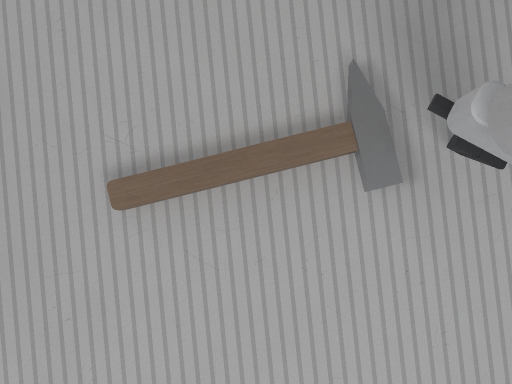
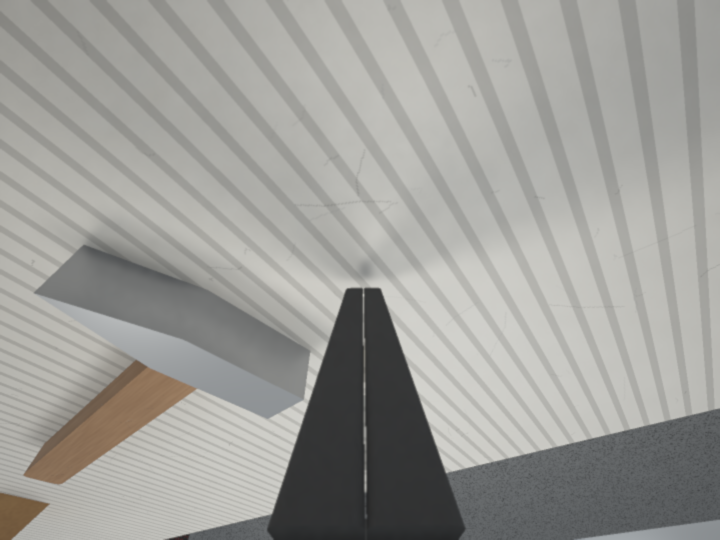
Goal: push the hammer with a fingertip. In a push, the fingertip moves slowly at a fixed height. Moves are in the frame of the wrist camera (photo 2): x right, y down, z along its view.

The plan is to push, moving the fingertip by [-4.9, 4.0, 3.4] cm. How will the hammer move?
It slides, and turns clockwise by about 35° (seen from above).
